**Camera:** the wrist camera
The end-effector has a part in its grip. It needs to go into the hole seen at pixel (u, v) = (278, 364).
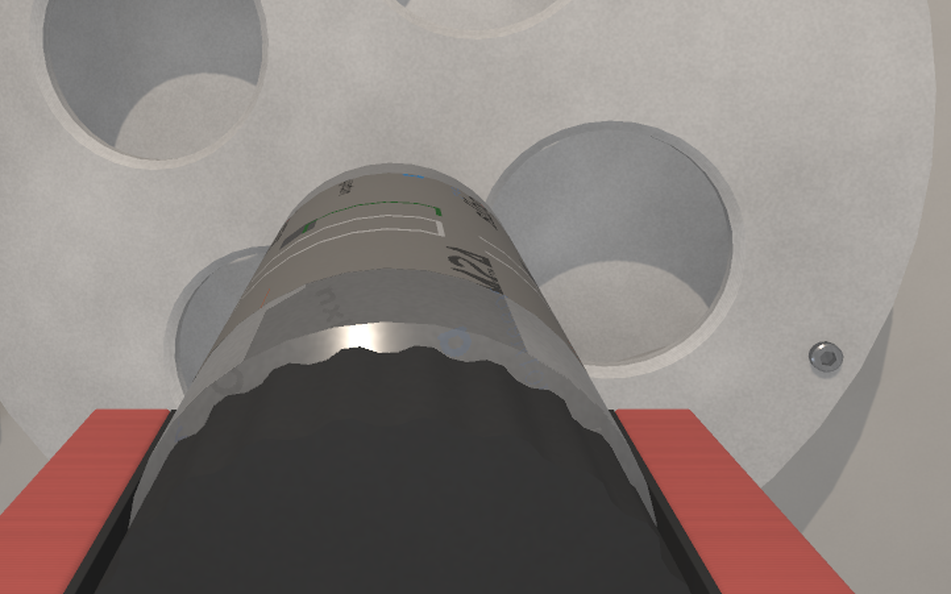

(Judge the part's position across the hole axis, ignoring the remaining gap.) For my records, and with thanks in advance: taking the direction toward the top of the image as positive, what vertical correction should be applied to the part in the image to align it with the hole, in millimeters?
-23 mm

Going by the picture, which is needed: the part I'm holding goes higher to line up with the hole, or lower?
lower

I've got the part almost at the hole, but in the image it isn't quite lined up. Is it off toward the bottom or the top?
top

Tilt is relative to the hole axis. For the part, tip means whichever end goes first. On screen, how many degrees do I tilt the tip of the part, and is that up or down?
5°, down

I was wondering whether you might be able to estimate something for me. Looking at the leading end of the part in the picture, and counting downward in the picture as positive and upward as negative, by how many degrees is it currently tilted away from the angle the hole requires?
-5°

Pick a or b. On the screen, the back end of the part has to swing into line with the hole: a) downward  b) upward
b

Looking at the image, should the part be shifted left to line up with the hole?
Yes

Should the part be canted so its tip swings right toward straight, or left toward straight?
Right

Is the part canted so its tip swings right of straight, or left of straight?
Left
